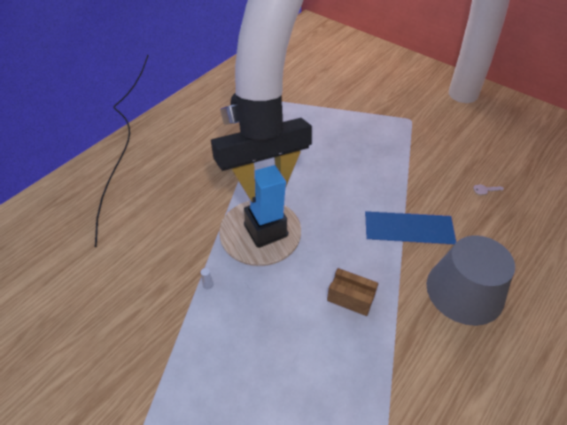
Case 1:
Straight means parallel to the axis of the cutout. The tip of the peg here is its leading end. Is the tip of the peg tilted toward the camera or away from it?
toward

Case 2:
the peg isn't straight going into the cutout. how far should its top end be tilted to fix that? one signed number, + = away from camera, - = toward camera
-2°

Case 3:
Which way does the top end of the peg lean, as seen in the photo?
Right

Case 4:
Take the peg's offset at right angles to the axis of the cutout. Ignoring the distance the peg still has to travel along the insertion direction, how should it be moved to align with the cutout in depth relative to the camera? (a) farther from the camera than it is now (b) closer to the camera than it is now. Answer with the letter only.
a

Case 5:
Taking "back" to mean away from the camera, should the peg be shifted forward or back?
back
